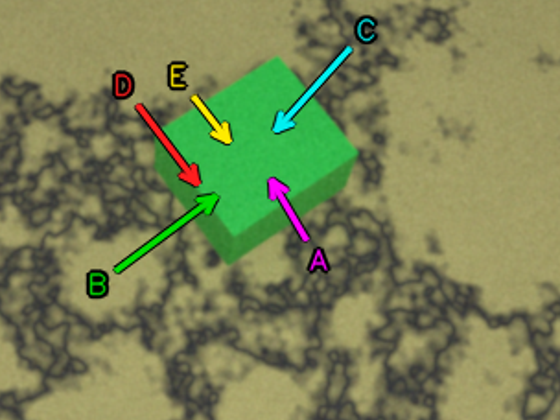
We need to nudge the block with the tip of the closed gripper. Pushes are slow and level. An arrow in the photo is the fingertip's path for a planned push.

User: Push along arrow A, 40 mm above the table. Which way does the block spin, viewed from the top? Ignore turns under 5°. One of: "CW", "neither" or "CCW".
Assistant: neither
